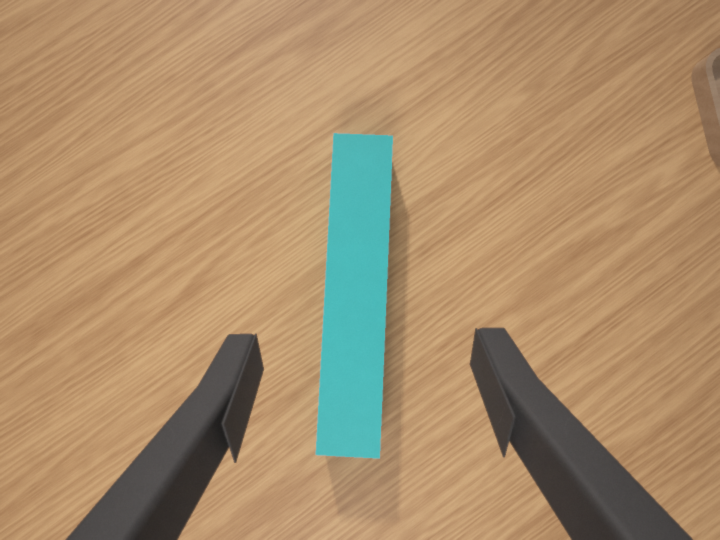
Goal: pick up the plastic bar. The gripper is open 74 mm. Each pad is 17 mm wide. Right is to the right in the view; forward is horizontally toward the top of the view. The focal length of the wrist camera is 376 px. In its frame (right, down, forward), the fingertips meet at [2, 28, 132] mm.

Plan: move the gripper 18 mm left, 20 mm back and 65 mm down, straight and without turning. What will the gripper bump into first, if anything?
Nothing
